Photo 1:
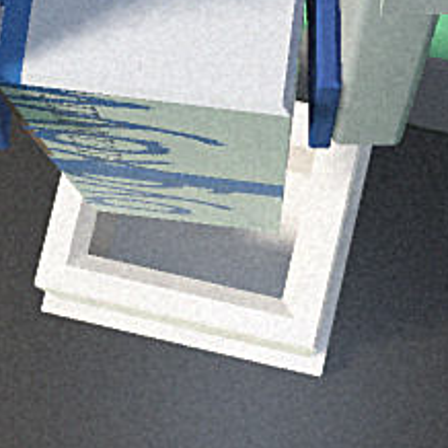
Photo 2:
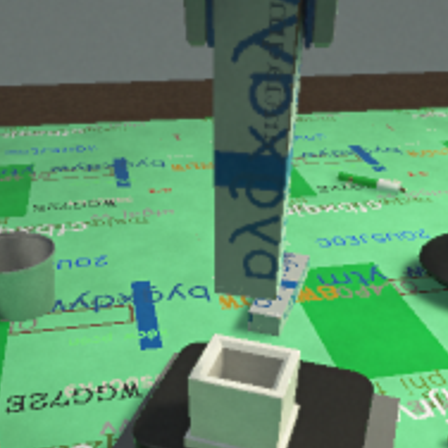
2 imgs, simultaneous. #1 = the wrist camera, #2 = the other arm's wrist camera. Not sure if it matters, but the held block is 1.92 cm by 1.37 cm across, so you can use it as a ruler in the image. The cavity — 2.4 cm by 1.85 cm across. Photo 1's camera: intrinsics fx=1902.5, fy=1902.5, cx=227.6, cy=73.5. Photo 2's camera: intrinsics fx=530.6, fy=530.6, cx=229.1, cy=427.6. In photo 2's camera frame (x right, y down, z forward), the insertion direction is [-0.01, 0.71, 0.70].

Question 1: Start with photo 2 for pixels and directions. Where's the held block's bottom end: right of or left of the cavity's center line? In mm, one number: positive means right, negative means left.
0
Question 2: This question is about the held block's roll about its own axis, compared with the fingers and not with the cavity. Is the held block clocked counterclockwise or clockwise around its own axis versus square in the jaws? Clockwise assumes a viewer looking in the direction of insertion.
clockwise
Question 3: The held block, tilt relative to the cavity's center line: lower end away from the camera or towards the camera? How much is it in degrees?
0°
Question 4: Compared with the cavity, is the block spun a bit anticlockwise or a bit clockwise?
anticlockwise
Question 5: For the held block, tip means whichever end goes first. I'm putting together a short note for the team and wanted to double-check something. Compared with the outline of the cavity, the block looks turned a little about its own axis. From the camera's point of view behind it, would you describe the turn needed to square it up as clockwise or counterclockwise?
Clockwise
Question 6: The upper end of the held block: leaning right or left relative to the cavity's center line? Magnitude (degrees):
0°
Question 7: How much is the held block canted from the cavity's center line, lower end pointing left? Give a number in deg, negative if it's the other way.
0
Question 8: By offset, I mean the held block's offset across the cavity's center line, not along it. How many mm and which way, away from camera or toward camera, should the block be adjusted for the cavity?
1 mm away from the camera.
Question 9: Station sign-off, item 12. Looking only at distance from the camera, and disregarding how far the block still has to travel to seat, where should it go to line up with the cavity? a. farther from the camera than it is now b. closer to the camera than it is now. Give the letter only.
a
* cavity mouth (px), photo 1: (201, 200)
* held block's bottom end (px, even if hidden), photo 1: (194, 156)
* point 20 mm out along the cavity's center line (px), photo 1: (196, 179)
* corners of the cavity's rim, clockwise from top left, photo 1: (122, 103), (317, 147), (282, 298), (85, 252)
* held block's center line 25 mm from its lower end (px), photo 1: (185, 120)
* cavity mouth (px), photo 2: (246, 363)
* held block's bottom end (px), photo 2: (248, 287)
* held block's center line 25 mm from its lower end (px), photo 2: (252, 208)
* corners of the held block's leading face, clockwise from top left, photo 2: (225, 274), (279, 280), (274, 300), (216, 293)
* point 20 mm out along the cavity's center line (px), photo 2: (248, 315)
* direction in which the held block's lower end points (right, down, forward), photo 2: [-0.01, 0.71, 0.70]
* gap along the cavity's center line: 31 mm
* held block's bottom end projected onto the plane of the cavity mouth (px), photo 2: (245, 365)
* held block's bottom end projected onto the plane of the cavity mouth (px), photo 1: (204, 191)
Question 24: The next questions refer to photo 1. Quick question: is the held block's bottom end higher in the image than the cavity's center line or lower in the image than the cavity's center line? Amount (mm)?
1 mm higher
